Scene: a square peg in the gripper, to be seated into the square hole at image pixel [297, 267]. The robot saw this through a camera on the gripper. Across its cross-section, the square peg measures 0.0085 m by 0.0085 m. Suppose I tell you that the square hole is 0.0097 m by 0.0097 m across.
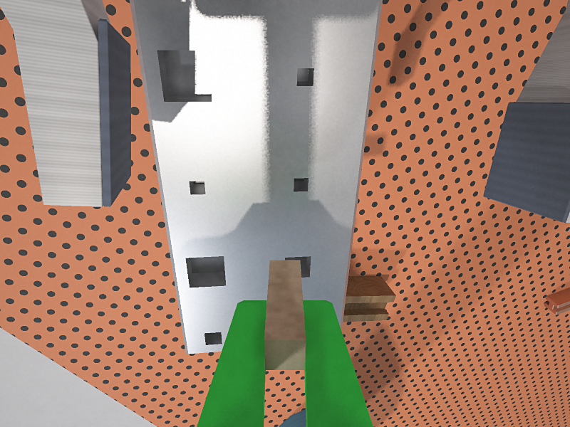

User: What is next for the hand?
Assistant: Swing the square peg's rear end 6 deg to the right and 4 deg away from the viewer, pivoting on its tip. Move the square peg 4 mm to the right and 20 mm away from the viewer. Then slide it straight in.
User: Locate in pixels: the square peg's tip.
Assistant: (284, 272)
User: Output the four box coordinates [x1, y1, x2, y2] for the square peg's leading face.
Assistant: [269, 260, 300, 285]
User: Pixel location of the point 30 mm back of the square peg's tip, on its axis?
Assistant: (284, 354)
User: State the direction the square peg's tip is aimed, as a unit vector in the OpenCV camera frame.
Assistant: [0.00, -0.42, 0.91]
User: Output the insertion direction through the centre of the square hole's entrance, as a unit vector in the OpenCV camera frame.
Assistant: [-0.11, -0.47, 0.88]
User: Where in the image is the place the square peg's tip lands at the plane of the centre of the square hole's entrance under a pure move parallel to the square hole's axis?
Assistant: (276, 225)
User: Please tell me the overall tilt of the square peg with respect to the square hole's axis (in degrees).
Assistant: 7 deg
